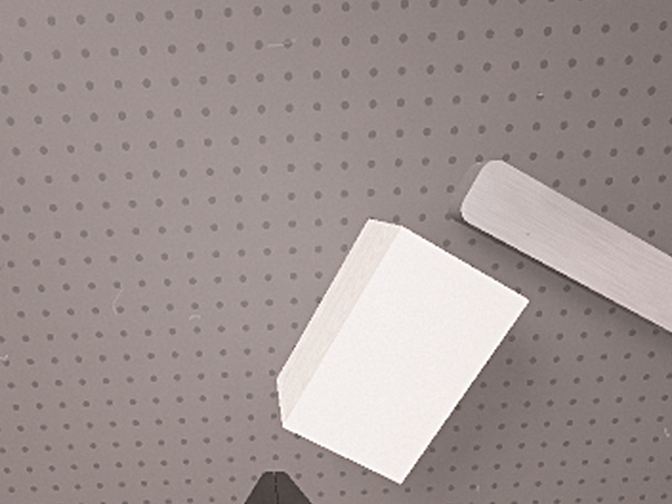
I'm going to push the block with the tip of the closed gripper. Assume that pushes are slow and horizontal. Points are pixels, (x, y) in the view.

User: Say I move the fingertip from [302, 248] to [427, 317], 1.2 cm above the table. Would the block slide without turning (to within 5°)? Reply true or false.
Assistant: false
